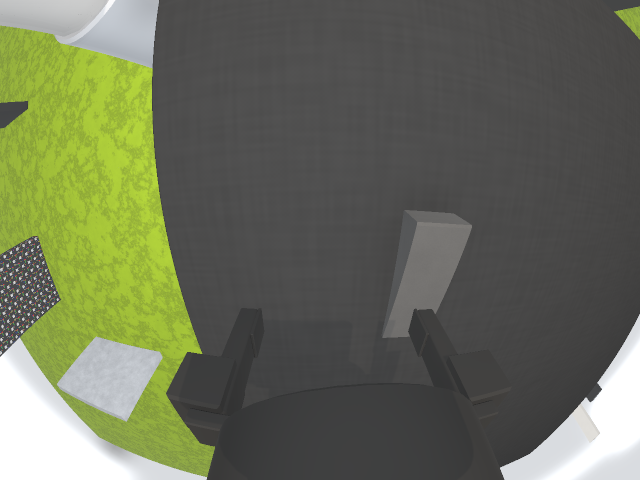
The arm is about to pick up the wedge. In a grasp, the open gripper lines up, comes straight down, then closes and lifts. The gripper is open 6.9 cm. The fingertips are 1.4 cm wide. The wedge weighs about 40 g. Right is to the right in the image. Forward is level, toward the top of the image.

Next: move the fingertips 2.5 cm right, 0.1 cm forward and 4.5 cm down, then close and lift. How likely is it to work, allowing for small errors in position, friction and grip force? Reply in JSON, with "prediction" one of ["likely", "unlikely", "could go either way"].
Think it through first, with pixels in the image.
Open fingertips: (319, 271) and (427, 271)
Their height above the table: 0.7 cm
Way in: a finger hits the wedge at (436, 269).
Answer: {"prediction": "unlikely"}

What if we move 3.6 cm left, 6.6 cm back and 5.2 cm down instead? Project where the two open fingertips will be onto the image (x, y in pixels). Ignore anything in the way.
(240, 340) and (328, 345)

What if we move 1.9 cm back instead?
(267, 349) and (403, 348)

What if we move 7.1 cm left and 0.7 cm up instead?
(132, 316) and (255, 332)

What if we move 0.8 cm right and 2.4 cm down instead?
(286, 292) and (412, 292)

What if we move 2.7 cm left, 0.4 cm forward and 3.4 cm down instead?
(228, 275) and (347, 279)

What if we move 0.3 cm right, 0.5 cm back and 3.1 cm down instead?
(279, 292) and (399, 293)
